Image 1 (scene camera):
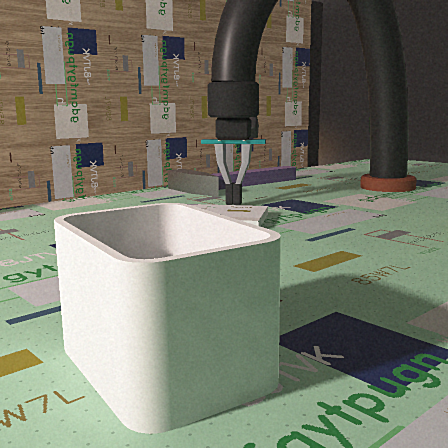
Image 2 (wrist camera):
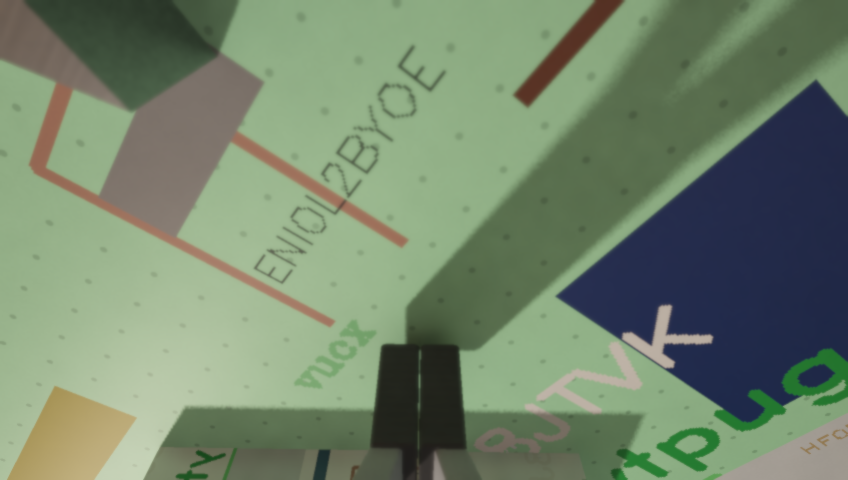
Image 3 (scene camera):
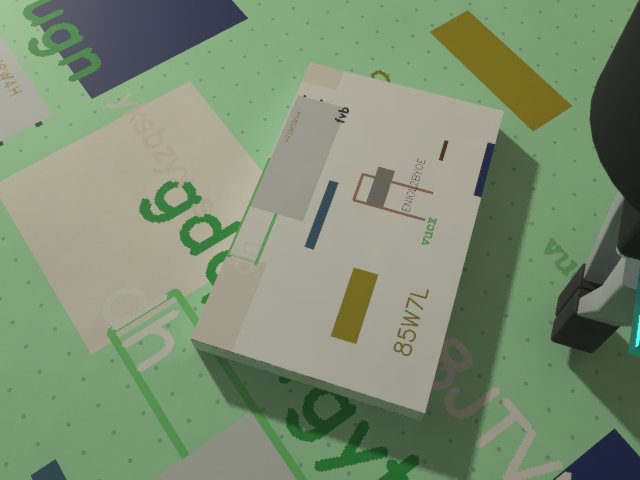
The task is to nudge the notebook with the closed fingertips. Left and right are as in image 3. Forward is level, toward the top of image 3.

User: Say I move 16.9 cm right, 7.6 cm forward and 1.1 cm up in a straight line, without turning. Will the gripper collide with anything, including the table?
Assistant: Yes
